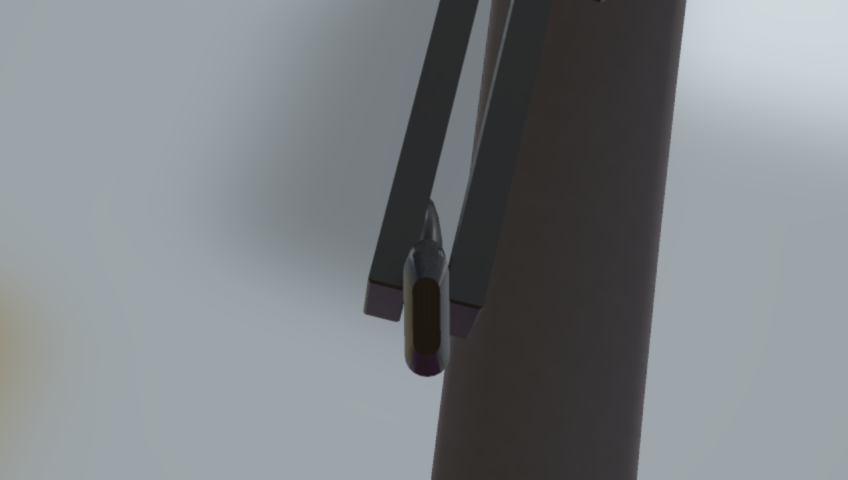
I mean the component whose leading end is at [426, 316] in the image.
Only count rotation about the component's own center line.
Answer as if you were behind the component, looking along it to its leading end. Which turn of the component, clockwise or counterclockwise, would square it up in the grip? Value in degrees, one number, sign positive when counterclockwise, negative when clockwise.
14.7

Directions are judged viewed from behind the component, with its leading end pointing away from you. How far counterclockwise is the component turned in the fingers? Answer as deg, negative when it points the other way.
-14.7
